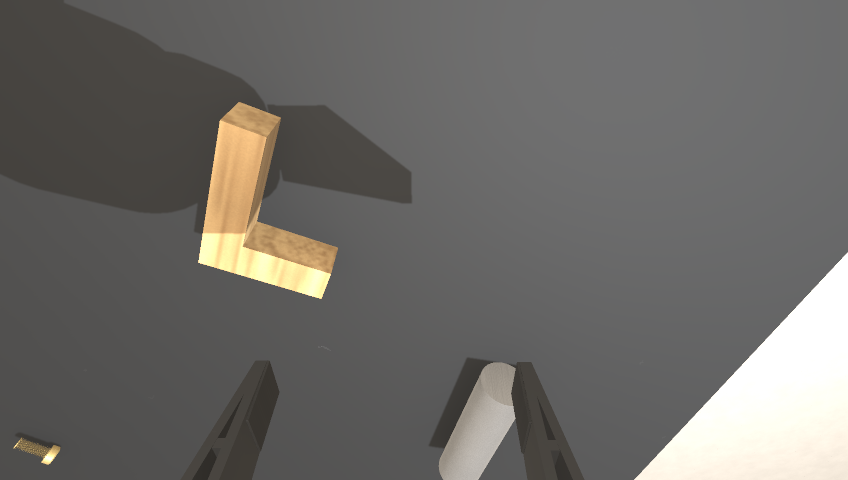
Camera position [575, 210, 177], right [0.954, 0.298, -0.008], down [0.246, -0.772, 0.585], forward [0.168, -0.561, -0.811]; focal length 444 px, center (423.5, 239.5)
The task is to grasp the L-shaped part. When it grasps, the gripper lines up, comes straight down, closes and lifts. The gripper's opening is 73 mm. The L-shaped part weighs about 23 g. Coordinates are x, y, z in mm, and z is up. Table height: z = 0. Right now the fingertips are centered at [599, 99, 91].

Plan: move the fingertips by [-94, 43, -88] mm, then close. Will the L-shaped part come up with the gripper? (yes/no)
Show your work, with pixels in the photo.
Open fingertips: [101, 64] and [294, 64]
Their height above the table: 3 mm
Way in: clear.
Between the pads: nothing. They close 8 mm to the side of it.
Answer: no
